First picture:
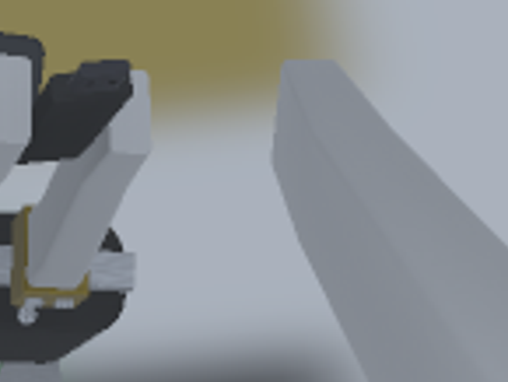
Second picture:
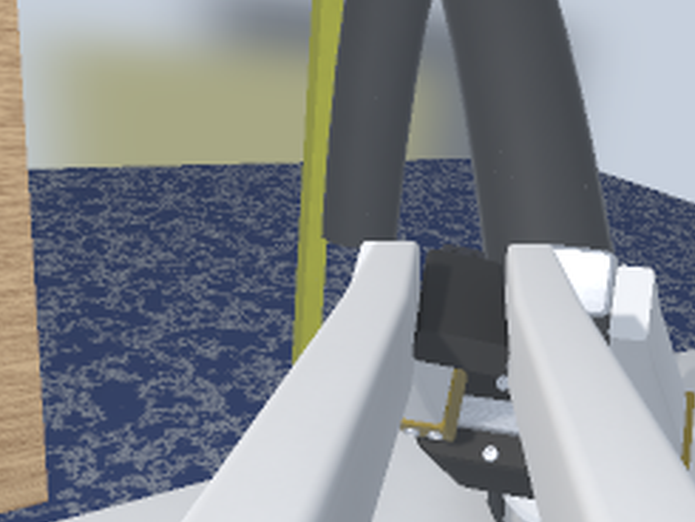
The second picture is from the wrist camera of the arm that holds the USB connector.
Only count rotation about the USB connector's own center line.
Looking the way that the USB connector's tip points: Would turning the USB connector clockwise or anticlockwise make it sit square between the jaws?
Anticlockwise

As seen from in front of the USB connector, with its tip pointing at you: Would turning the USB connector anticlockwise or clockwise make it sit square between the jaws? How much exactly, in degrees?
11° clockwise
